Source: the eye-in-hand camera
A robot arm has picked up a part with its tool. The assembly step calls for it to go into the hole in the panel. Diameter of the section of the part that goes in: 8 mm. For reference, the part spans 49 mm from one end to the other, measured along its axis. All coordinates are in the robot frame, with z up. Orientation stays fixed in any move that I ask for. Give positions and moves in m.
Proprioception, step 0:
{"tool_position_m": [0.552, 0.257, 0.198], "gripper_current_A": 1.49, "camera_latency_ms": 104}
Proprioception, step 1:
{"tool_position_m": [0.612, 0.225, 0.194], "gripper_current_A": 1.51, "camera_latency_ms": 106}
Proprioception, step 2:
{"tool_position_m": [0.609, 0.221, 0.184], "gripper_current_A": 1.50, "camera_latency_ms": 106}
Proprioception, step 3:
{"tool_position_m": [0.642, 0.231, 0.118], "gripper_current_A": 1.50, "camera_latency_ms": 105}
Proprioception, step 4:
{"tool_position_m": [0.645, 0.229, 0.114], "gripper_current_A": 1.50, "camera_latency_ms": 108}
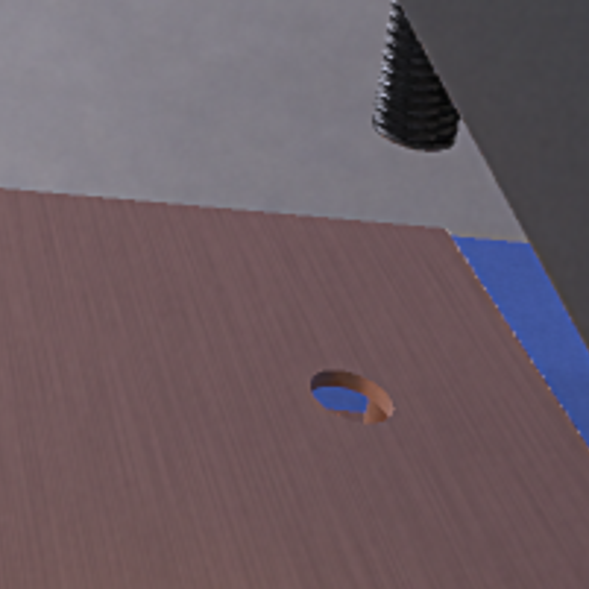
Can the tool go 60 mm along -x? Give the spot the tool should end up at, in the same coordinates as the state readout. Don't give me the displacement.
[0.585, 0.229, 0.114]
